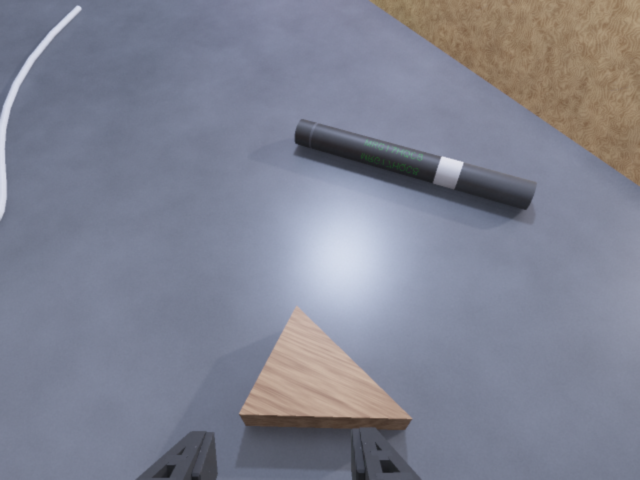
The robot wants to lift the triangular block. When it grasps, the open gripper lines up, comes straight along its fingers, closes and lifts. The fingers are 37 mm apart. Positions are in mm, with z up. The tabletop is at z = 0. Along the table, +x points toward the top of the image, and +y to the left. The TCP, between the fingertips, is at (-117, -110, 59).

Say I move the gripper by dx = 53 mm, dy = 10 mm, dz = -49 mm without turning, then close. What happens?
A finger hits the triangular block on the way in.

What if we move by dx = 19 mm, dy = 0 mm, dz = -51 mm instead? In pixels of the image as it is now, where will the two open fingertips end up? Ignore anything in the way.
(248, 426) and (342, 424)

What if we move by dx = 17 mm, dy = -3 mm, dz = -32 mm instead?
(249, 417) and (353, 414)
